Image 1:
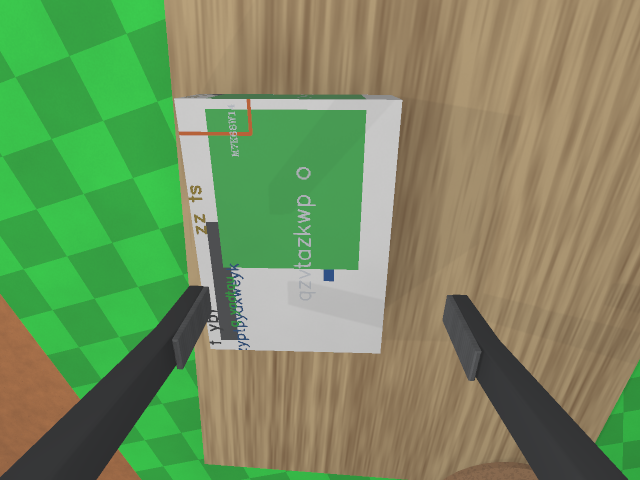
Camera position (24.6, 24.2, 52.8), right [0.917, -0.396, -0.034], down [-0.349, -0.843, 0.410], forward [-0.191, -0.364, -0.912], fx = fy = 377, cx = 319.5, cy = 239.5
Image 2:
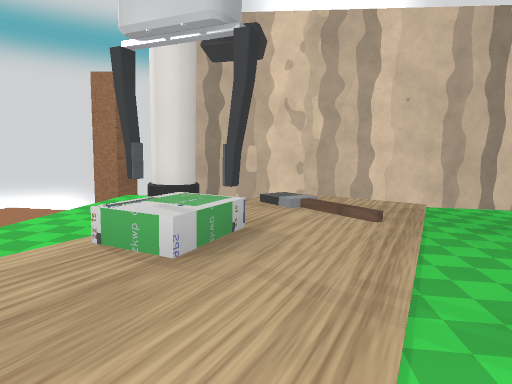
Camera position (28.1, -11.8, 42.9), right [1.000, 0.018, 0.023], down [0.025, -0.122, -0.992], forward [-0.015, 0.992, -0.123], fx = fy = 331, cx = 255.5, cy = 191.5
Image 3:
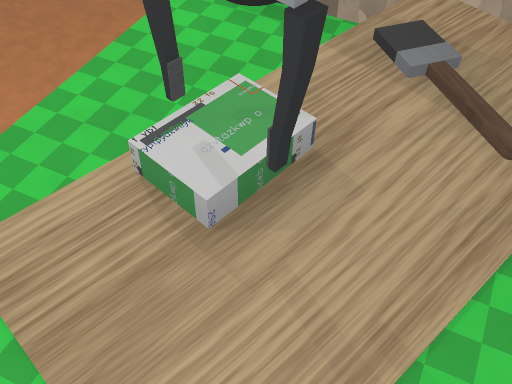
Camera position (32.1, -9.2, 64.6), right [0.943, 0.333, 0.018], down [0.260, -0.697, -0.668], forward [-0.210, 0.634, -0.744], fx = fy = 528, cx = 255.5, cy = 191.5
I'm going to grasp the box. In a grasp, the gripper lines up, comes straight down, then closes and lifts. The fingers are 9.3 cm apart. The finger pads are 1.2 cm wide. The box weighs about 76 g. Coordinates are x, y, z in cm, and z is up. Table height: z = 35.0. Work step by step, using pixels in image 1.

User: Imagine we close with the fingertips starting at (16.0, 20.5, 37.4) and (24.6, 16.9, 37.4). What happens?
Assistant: Open fingertips: (189, 234) and (397, 235)
Their height above the table: 2.4 cm
Way in: clear.
The fingers overlap it by 0.7 cm from their tips.
Width at the pads: 8.3 cm
Once gripped, the pads press on it head-on.
Weight: about 76 g
Center of mass: (295, 230), 0.1 cm horizontally from the middle of where it's gripped
The pads can hold that.
Answer: It's held firmly, and lifts cleanly.
